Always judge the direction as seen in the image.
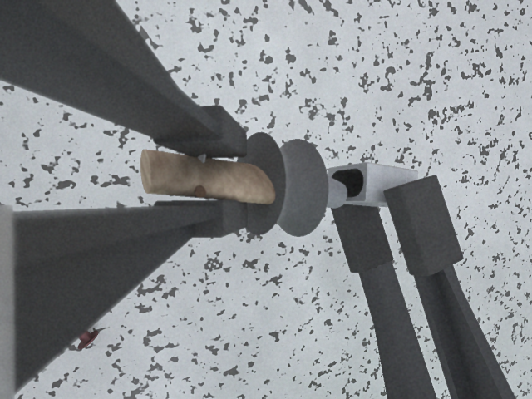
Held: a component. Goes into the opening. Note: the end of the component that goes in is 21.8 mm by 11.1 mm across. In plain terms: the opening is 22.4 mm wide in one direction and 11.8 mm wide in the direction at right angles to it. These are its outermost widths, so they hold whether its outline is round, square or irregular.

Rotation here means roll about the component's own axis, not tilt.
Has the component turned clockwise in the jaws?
Yes
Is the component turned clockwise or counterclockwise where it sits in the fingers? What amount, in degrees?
Clockwise, 20 degrees
